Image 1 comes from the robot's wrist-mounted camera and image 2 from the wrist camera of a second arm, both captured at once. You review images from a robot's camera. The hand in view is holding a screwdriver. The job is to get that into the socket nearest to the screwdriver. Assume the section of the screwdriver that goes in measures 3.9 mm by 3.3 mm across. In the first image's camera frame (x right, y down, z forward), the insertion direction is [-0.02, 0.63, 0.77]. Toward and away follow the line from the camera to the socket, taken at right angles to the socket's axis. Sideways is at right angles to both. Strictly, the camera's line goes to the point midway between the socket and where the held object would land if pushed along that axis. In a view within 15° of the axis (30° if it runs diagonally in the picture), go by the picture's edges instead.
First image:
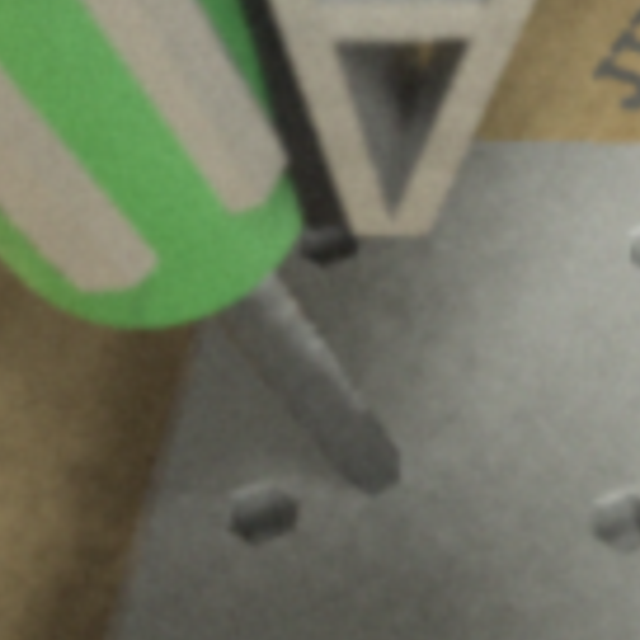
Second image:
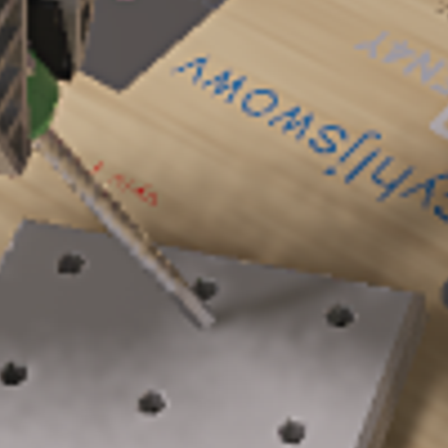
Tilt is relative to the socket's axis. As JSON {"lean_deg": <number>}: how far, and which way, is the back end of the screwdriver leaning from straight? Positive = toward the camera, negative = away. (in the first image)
{"lean_deg": 22}

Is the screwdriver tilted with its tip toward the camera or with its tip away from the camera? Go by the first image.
It's tilted 22° with its tip away from the camera.

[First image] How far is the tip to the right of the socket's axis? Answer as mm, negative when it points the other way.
7.5

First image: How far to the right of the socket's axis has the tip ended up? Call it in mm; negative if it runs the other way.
7.5

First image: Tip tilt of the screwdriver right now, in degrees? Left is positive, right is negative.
-7°

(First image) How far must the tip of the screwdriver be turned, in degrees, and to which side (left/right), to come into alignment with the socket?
7 degrees, left

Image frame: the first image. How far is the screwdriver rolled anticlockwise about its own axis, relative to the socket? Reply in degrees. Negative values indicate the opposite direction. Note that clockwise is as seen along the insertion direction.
1

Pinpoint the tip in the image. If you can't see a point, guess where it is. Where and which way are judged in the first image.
[374, 469]

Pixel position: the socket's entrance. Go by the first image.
[262, 511]

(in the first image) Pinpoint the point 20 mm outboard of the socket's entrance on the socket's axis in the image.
[191, 305]

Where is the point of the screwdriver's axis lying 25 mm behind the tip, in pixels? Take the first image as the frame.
[289, 357]

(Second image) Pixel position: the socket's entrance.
[204, 288]

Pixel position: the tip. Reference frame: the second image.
[205, 321]

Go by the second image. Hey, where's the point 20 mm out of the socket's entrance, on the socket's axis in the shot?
[184, 211]

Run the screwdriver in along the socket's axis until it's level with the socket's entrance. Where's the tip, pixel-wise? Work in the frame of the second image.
[206, 324]

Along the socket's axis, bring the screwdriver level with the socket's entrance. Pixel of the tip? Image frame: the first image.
[376, 476]
